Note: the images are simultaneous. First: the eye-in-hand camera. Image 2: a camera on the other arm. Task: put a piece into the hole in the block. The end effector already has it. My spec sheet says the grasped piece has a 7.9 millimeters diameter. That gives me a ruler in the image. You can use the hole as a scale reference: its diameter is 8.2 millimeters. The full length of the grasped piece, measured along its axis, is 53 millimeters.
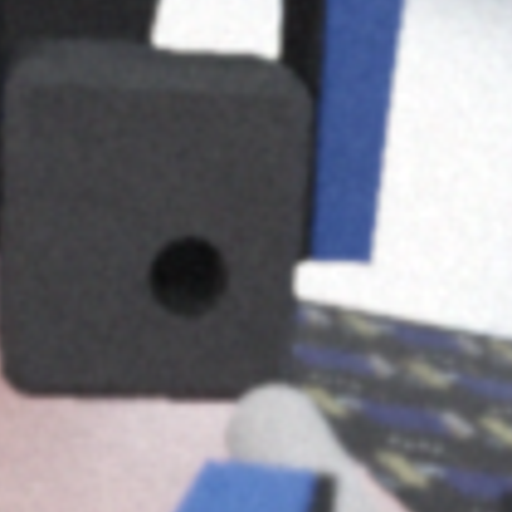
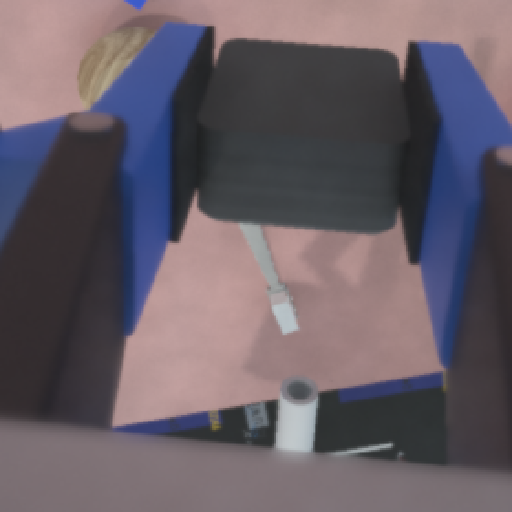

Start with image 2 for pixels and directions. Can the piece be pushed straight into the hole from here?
Yes. It's lined up and straight, so guide it straight in.
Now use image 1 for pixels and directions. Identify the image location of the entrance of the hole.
(189, 278)
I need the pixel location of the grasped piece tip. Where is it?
(274, 435)
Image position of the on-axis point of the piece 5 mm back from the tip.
(284, 455)
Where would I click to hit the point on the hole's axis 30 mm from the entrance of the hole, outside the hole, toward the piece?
(231, 357)
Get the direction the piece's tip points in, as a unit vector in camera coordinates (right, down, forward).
[-0.17, -0.43, 0.89]
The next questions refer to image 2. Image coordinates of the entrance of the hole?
(320, 167)
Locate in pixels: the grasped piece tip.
(299, 389)
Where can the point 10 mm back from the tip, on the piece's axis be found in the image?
(296, 423)
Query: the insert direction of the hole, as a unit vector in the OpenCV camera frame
[0.04, -0.87, -0.48]
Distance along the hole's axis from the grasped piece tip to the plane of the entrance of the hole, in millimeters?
53 mm
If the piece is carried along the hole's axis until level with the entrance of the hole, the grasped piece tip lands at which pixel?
(320, 167)
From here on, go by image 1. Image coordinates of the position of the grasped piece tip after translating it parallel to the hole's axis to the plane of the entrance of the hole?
(189, 277)
